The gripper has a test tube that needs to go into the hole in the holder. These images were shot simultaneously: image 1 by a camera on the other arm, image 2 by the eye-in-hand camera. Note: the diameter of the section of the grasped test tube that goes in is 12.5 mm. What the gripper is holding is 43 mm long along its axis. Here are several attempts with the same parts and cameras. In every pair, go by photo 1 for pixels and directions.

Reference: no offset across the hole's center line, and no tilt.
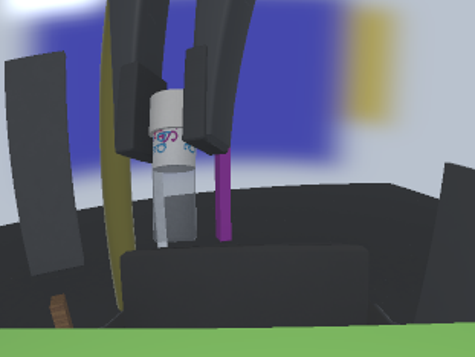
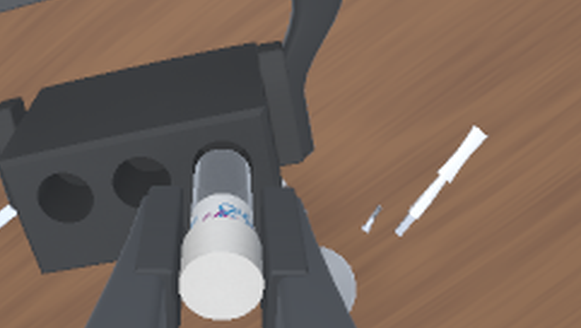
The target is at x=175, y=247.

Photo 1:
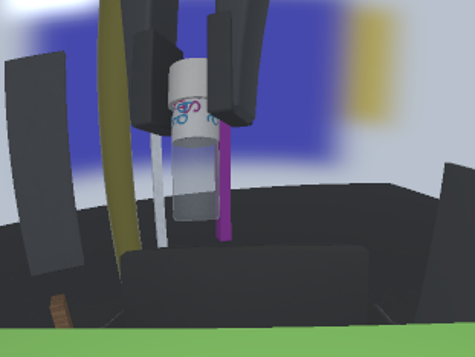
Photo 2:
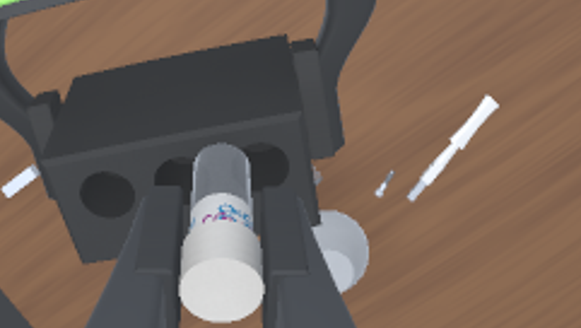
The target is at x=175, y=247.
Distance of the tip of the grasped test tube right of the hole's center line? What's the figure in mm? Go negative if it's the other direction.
6
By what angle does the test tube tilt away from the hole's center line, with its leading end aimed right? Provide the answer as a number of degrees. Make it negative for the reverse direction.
0.8

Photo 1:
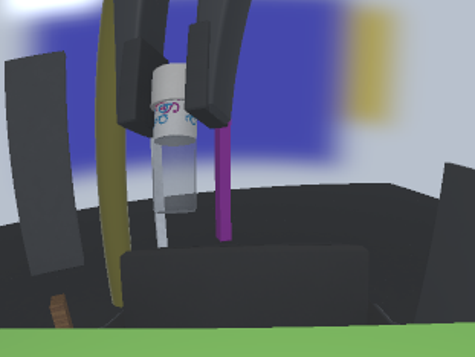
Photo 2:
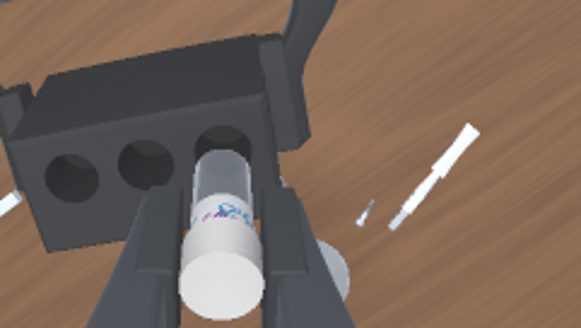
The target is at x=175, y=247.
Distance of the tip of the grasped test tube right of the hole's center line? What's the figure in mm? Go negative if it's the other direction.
0
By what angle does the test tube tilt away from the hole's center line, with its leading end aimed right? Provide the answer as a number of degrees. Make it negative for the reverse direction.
0.0

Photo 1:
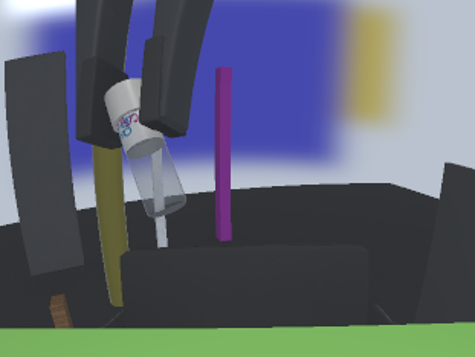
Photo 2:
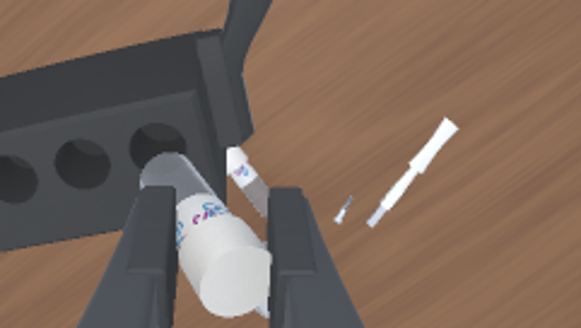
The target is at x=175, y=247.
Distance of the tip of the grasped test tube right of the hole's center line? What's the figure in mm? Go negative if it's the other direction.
-2
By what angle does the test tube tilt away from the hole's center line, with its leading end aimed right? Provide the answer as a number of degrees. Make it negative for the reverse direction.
19.2

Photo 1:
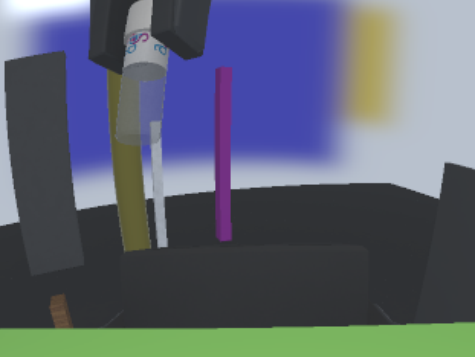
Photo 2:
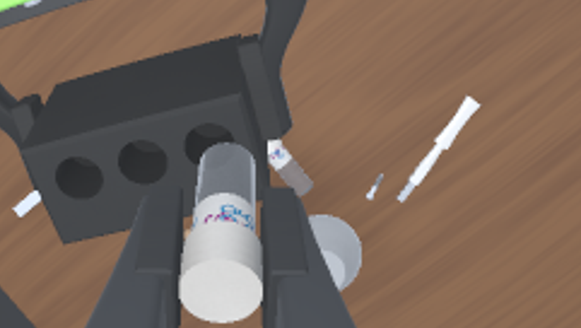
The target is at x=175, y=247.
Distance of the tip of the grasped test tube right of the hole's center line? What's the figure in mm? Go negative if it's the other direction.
-10
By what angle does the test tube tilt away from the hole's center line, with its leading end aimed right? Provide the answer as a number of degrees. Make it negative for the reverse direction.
-2.1

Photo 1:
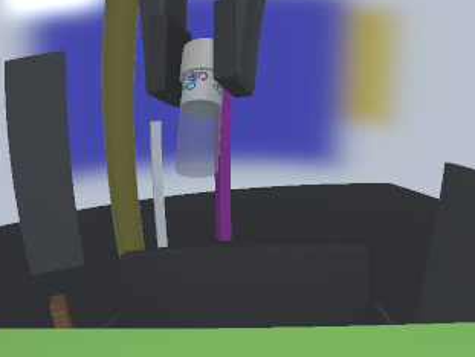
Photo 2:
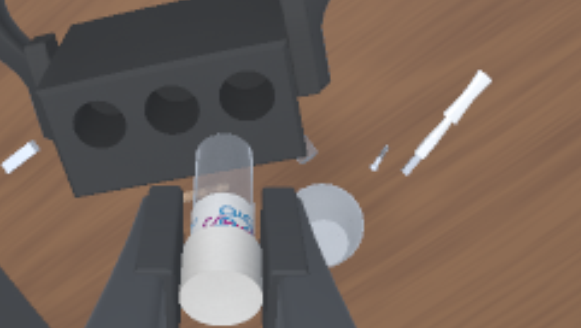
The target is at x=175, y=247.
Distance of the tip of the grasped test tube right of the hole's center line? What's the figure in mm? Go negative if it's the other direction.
7
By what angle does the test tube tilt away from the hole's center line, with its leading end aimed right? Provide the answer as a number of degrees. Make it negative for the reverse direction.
-3.0
